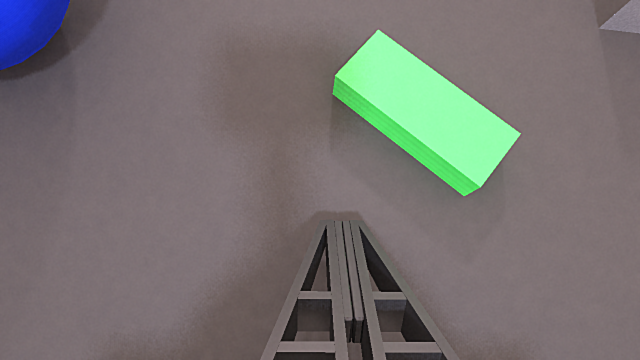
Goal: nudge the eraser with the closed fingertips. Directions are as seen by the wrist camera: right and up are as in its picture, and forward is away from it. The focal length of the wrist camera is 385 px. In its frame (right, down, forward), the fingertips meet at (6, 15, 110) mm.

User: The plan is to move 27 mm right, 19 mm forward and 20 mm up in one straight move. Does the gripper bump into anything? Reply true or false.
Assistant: true

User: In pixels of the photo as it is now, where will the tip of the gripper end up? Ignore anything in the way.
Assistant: (417, 163)

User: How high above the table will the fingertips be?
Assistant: -7 mm

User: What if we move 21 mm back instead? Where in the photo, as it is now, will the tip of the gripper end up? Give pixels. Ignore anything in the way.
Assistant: (346, 243)

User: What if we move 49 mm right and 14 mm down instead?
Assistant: (513, 281)
